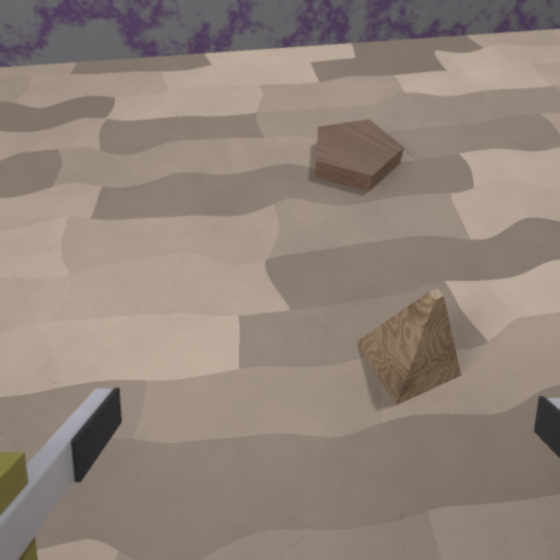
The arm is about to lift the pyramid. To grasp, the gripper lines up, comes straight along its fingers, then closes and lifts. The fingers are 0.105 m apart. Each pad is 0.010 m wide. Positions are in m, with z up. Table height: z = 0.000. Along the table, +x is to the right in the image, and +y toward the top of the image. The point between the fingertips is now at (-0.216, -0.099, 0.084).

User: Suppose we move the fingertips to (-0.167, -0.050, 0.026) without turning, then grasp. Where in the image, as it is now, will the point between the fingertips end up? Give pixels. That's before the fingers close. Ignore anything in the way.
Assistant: (426, 349)

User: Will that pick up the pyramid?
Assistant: No

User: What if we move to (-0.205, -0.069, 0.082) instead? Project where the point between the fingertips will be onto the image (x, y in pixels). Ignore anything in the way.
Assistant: (354, 313)

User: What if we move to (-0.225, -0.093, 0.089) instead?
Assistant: (288, 376)
